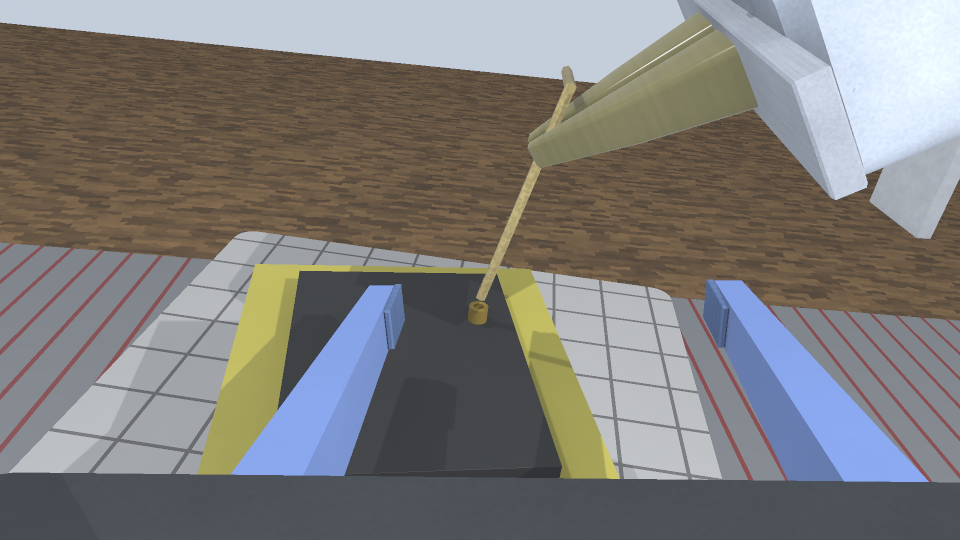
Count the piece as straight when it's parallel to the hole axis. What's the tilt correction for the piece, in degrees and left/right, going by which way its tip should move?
14.0° right
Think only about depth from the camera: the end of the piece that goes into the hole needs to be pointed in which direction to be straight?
Away from the camera
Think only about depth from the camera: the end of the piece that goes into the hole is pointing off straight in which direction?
Toward the camera
